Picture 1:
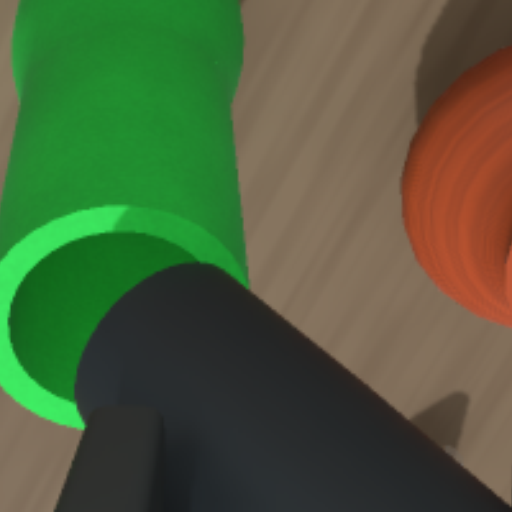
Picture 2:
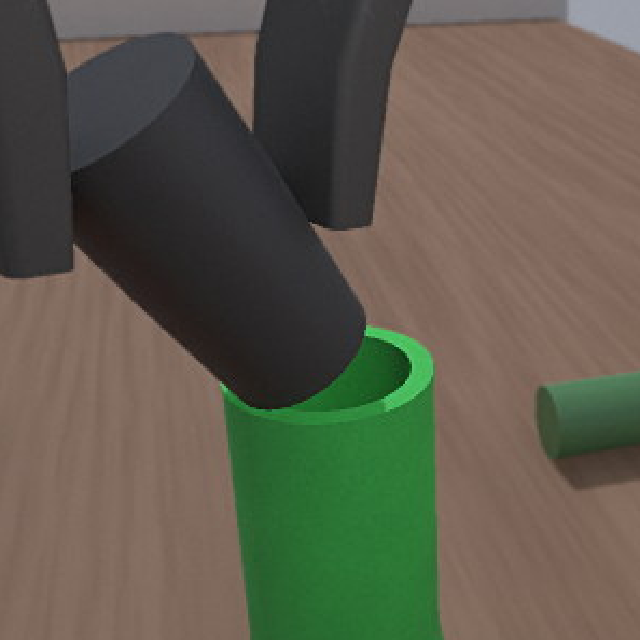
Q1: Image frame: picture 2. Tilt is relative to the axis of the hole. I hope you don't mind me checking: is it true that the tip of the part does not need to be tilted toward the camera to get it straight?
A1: No
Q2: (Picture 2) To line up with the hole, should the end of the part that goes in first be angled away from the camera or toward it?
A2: toward
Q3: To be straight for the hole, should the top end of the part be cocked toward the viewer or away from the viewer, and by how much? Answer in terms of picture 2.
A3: Away from the viewer, 18°
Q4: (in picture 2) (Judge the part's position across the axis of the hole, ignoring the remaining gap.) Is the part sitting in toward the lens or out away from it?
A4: in
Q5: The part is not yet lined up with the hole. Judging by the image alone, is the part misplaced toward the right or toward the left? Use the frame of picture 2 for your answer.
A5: Toward the left
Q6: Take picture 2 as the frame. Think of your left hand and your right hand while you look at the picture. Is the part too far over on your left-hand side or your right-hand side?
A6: It's too far over on the left-hand side.
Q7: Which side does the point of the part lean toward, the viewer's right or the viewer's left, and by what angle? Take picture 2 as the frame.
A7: The viewer's right, 26°
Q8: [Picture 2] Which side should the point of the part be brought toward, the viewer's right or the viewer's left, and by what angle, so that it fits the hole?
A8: The viewer's left, 26°
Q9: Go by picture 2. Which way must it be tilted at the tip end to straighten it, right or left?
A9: left
